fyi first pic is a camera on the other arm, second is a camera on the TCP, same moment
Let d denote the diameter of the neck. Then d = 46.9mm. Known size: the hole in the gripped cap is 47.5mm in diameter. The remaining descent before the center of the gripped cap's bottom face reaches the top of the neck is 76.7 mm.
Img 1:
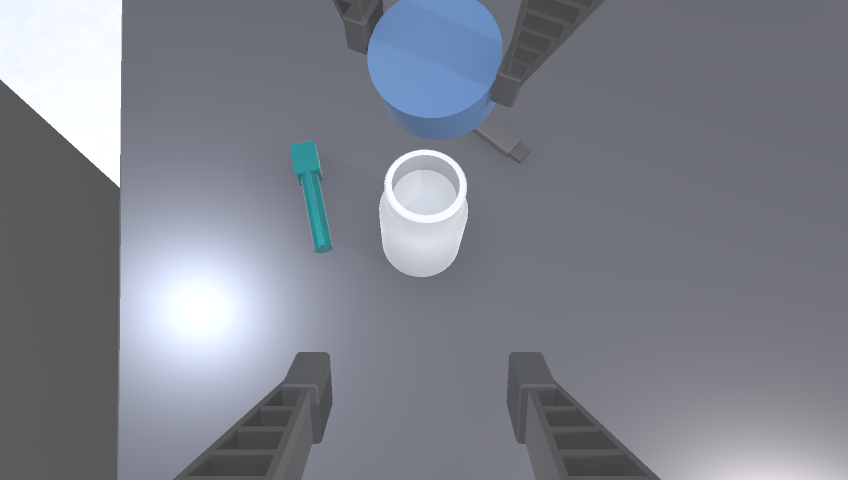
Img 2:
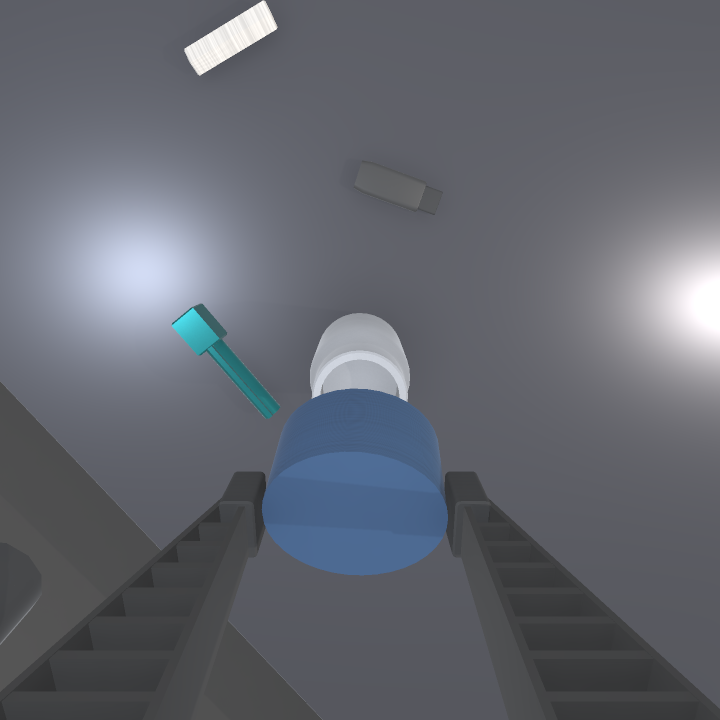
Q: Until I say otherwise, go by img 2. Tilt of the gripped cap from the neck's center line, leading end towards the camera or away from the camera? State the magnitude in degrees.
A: towards, 18 degrees
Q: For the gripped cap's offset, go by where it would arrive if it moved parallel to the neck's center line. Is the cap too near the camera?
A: Yes
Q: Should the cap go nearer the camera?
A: No
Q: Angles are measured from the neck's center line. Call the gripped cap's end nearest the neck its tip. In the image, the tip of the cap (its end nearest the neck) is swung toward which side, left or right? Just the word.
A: right
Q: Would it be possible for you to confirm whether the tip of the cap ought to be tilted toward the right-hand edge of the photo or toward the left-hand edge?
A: It ought to be tilted toward the left-hand edge.
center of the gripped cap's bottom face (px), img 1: (440, 82)
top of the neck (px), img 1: (425, 184)
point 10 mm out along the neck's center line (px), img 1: (426, 175)
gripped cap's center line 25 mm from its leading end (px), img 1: (434, 54)
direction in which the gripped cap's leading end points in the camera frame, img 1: [0.12, 0.12, 0.98]
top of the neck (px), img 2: (359, 397)
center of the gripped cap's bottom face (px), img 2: (358, 452)
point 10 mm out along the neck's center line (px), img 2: (359, 405)
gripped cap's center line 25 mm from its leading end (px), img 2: (354, 514)
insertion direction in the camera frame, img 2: [0.00, -0.27, 0.96]
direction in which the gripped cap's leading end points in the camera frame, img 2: [0.05, -0.55, 0.84]
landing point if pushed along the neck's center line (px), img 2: (359, 380)
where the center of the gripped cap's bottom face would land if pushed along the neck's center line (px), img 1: (431, 171)
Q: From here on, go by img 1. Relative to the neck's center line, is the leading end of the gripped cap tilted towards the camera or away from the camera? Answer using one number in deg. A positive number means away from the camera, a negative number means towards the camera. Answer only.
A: 16
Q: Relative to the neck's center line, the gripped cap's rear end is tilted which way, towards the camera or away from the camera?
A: towards
